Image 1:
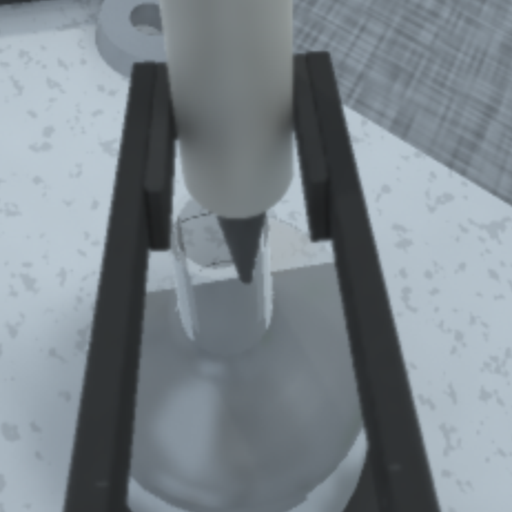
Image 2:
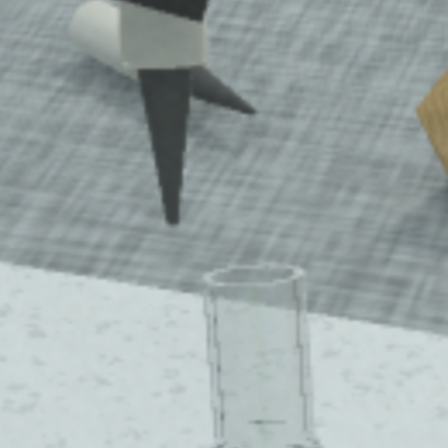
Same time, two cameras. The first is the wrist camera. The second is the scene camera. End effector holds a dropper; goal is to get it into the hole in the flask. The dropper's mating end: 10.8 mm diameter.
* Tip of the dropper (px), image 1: (246, 278)
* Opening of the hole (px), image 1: (217, 227)
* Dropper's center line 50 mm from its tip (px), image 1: (231, 83)
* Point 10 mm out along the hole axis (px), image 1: (214, 198)
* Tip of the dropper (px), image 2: (172, 224)
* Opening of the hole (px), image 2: (253, 275)
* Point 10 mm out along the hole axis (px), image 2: (249, 223)
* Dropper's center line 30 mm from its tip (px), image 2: (164, 65)
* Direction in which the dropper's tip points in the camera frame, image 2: [0.05, 1.00, 0.07]
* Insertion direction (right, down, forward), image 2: [0.07, 0.99, 0.08]
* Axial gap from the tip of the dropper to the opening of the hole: 12.5 mm
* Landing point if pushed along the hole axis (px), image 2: (177, 290)
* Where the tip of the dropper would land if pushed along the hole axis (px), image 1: (248, 313)

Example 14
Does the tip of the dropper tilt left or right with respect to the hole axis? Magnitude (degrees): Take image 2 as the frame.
Left, 1°

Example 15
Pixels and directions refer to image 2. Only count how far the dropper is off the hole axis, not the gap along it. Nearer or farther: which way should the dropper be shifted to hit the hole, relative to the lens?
Farther

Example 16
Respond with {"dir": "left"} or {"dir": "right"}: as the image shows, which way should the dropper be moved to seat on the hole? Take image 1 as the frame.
{"dir": "left"}

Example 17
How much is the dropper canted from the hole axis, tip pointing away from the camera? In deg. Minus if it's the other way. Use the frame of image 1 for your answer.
-1
